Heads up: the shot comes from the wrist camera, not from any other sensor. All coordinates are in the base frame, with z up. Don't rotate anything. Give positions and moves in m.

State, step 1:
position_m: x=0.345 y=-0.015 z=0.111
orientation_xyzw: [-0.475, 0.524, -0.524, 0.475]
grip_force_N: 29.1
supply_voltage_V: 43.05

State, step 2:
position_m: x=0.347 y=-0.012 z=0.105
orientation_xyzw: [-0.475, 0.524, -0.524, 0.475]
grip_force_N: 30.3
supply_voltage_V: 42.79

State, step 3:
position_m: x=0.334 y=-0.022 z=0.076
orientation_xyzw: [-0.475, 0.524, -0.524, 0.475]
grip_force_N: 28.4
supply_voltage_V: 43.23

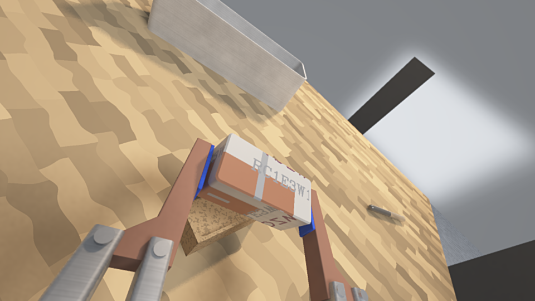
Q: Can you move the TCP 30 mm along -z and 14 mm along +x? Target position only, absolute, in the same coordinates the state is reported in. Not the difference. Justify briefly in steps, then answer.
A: Now at x=0.334 y=-0.022 z=0.076
Move by x=0.014 y=0.000 z=-0.030
x: 0.334 + 0.014 = 0.348
y: -0.022 + 0.000 = -0.022
z: 0.076 - 0.030 = 0.046
Final answer: x=0.348 y=-0.022 z=0.046
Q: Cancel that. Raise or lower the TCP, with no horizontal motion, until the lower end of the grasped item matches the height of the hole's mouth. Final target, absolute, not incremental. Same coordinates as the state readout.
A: x=0.334 y=-0.022 z=0.035
